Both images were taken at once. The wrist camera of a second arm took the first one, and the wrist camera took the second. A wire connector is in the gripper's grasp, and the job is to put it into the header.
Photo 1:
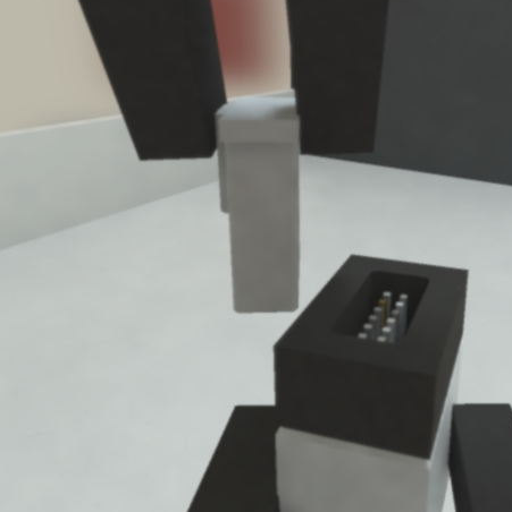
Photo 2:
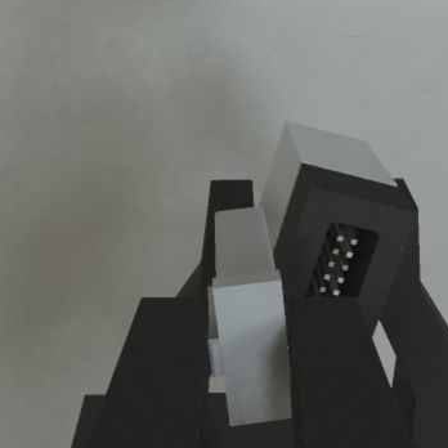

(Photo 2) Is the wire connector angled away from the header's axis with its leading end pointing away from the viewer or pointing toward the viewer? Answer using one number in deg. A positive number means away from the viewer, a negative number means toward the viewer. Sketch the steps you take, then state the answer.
If it were straight, the wire connector would be seen about 29° from end-on
It's seen about 29° from end-on
Its tail end leans 29 - 29 = 0°
Answer: 0

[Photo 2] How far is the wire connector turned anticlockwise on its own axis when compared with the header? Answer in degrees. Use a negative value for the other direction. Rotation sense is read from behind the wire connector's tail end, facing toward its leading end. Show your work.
Across its leading end, its midline runs from [220, 262] to [268, 256]
Matched to the header, that would run from [221, 254] to [267, 265]
So it's rolled about 22° anticlockwise
Answer: 22

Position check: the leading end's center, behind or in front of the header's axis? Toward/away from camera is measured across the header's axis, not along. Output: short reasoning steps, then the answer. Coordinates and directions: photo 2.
Photo 2: leading end at [244, 259], header at [338, 278]
Photo 1: leading end at [270, 282], header at [385, 302]
Let g be the gap along the axis, d the offset away from photo 2's camera, and s the offset to the right in photo 2
s ≈ -11.7 mm
In photo 2 it looks -6.2 mm out along the axis: 0.54 g + 0.84 d + 0.1 s = -6.2
In photo 1 it looks 1.7 mm out along the axis: 0.89 g - 0.43 d + 0.12 s = 1.7
Solving: g = 0.5 mm, d = -6.3 mm
Answer: In front

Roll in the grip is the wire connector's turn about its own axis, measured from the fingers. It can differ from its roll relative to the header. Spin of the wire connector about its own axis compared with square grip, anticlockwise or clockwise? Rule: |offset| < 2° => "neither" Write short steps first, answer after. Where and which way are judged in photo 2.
Across its leading end, its midline runs from [220, 262] to [268, 256]
Square in the fingers, that would run from [220, 260] to [268, 258]
So it's rolled about 6° anticlockwise
Answer: Anticlockwise
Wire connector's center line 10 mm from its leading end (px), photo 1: [267, 197]
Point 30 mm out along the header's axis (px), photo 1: [396, 6]
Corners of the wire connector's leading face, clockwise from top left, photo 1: [247, 257], [300, 256], [298, 313], [232, 314]
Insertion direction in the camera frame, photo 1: [-0.02, 0.95, 0.31]
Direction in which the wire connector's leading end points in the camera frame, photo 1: [-0.03, 0.95, 0.31]
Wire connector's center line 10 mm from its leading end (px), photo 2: [249, 302]
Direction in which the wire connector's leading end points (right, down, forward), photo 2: [-0.06, -0.22, 0.97]
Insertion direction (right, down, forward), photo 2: [-0.06, -0.22, 0.97]
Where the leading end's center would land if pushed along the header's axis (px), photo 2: [244, 258]
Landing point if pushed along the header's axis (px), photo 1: [270, 285]
